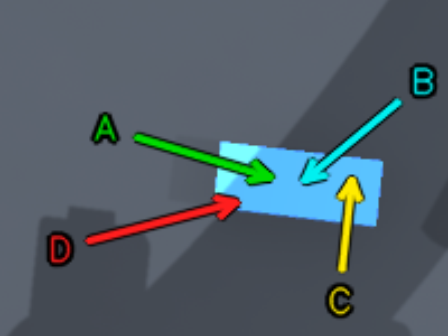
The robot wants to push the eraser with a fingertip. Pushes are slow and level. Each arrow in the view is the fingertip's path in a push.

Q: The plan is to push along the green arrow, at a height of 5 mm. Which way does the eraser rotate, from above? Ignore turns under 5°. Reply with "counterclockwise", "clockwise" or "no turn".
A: no turn
